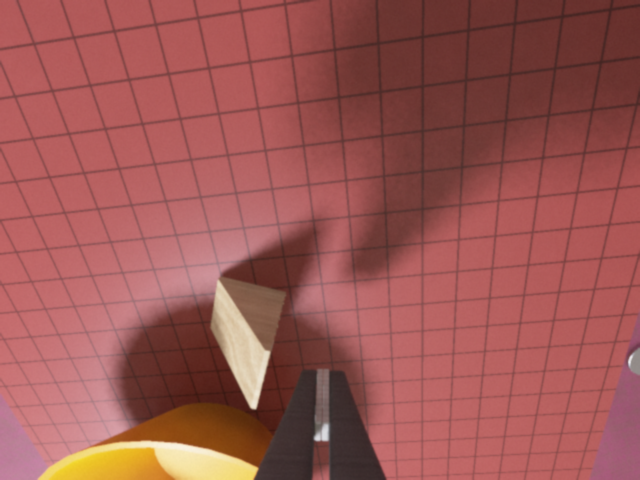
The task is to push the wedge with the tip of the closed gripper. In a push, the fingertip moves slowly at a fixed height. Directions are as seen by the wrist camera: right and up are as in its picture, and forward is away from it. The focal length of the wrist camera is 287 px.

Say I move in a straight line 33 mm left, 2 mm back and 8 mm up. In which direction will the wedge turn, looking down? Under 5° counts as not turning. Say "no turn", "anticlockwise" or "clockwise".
no turn
